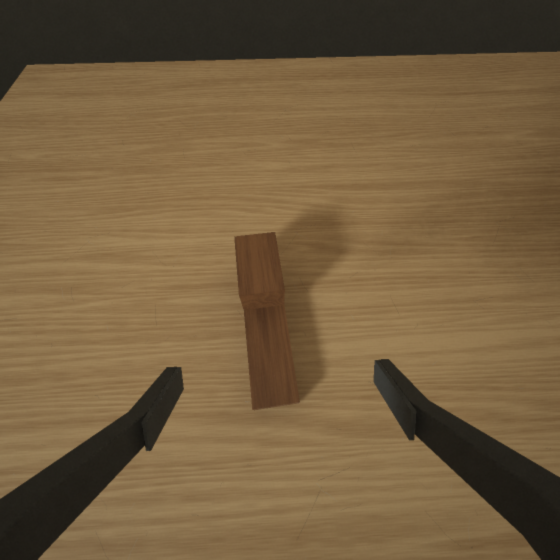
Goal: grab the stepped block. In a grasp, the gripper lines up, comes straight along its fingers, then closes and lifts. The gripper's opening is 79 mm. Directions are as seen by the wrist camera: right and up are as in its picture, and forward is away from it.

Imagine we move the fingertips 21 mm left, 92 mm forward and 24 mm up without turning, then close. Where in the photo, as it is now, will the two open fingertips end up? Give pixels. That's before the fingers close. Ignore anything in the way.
(198, 301) and (303, 297)

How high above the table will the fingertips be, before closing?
16 mm

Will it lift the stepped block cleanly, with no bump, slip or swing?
Yes

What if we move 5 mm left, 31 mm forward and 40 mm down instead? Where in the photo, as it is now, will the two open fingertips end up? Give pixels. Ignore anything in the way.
(194, 431) and (343, 425)

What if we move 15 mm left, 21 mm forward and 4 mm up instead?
(167, 353) and (327, 347)

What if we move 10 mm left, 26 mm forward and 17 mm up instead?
(182, 325) and (337, 320)
